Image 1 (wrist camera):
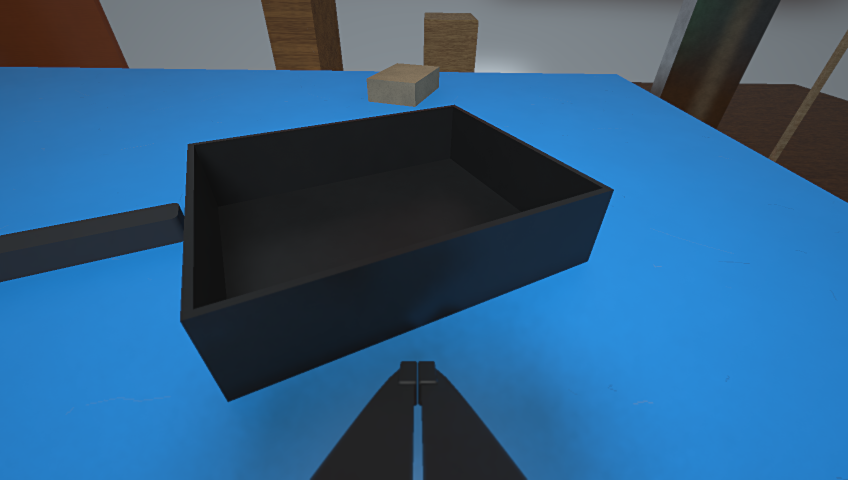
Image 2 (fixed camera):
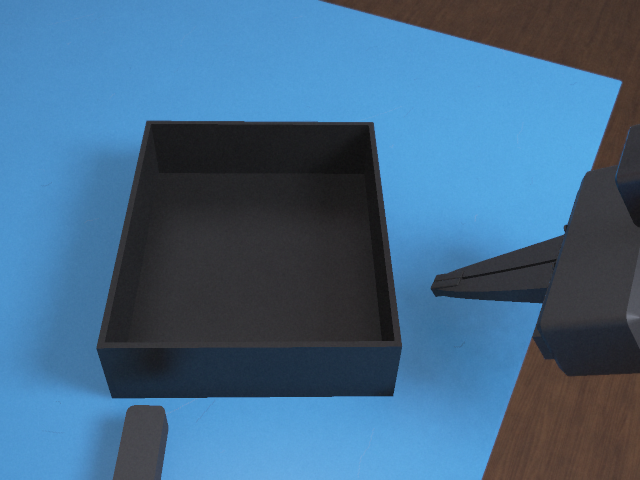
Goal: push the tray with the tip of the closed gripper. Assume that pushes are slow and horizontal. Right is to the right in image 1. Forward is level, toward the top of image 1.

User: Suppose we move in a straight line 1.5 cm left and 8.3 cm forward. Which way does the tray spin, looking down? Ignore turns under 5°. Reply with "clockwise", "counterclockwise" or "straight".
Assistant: straight

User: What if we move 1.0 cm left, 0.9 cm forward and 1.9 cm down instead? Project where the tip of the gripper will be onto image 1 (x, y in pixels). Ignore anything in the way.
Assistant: [396, 377]

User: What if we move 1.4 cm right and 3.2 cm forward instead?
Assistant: [447, 311]

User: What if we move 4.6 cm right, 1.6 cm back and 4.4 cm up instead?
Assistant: [569, 332]
